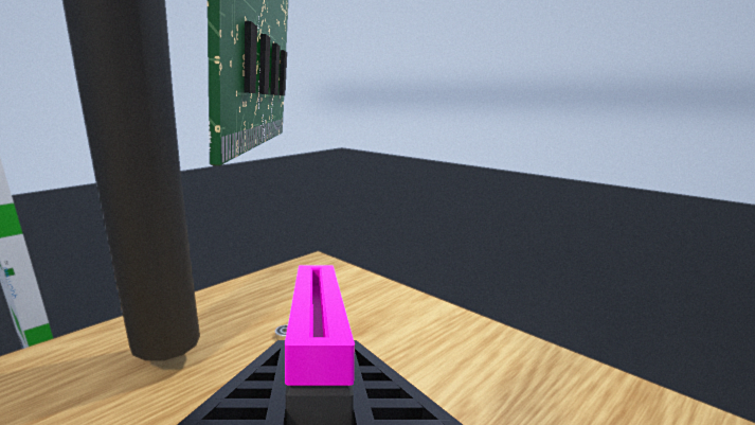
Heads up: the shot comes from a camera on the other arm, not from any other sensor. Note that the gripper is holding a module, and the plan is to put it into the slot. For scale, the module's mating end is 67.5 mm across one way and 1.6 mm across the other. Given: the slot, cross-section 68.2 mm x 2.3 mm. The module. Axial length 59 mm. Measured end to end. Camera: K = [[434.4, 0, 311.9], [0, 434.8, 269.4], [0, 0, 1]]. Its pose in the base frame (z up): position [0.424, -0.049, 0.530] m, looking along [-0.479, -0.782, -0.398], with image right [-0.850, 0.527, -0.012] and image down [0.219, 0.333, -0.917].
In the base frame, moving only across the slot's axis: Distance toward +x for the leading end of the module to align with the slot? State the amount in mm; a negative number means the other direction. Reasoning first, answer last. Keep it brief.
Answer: Move to the right ≈ 13.3 mm, along [-0.87, 0.48, -0.02]
Move further from the camera ≈ 9.5 mm, along [-0.47, -0.86, -0.23]
x: 13.3 × -0.87 + 9.5 × -0.47 = -16.0 mm
Answer: -16.0
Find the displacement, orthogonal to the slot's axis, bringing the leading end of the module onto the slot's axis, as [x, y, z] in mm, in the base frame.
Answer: [-16.1, -1.7, -2.5]
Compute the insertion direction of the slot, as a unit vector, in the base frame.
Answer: [0.13, 0.19, -0.97]
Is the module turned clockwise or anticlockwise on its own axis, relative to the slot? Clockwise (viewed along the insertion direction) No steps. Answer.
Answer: clockwise
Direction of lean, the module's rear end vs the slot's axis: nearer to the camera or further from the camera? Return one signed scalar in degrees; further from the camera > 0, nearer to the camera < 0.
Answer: -11
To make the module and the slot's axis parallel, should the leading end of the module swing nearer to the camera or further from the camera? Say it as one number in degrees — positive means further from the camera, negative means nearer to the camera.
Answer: -11
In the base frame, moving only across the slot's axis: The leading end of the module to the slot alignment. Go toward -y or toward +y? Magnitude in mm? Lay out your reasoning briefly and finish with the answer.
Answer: Move to the right ≈ 13.3 mm, along [-0.87, 0.48, -0.02]
Move further from the camera ≈ 9.5 mm, along [-0.47, -0.86, -0.23]
y: 13.3 × 0.48 + 9.5 × -0.86 = -1.8 mm
Answer: -y, 1.8 mm
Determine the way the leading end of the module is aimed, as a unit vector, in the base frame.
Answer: [0.09, -0.02, -1.00]
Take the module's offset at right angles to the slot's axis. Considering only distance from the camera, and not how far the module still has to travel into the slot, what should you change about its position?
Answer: Move it farther from the camera
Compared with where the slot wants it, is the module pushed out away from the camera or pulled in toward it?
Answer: Pulled in
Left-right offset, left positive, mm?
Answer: 13.3 mm
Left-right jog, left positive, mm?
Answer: -13.3 mm
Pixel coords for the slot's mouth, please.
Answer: [317, 291]
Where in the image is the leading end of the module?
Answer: [258, 144]
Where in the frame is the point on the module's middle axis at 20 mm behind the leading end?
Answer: [261, 39]
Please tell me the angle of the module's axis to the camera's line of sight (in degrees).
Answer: 84°
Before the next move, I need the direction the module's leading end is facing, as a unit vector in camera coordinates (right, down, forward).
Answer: [-0.07, 0.93, 0.37]
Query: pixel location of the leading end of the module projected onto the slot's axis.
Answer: [317, 148]
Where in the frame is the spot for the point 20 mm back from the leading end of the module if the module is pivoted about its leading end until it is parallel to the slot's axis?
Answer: [256, 43]
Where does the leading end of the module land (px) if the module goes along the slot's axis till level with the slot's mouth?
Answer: [261, 301]
